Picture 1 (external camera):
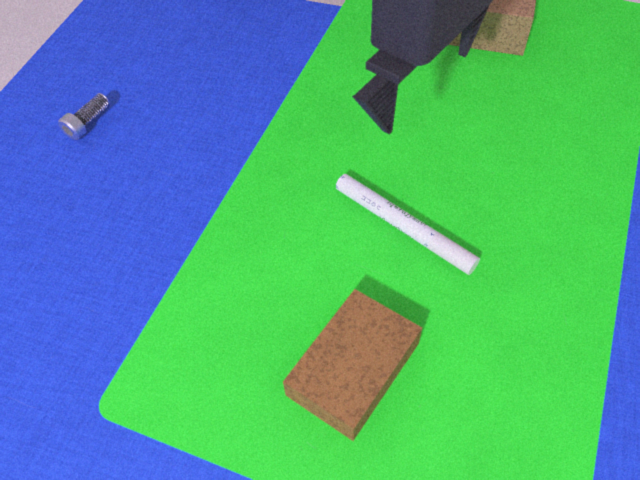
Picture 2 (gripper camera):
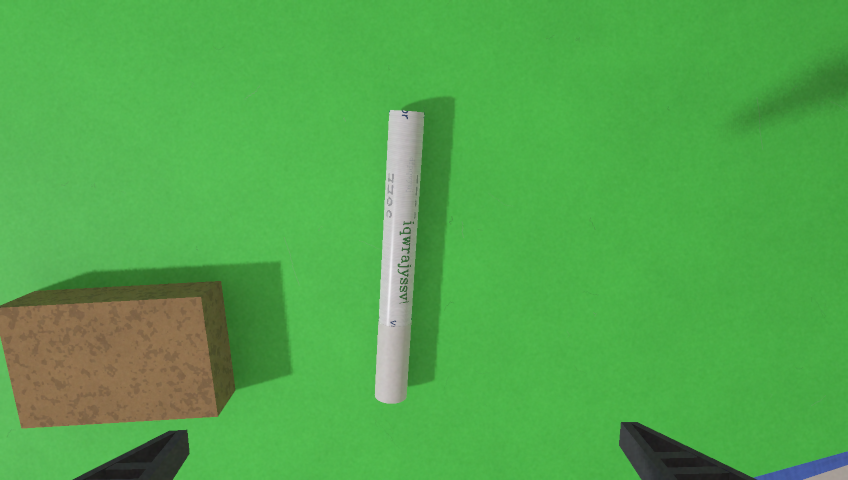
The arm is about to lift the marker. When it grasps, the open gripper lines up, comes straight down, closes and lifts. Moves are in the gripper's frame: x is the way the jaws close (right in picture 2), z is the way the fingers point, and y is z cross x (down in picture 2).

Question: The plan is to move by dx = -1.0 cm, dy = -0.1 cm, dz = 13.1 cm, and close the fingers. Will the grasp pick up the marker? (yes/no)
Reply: no
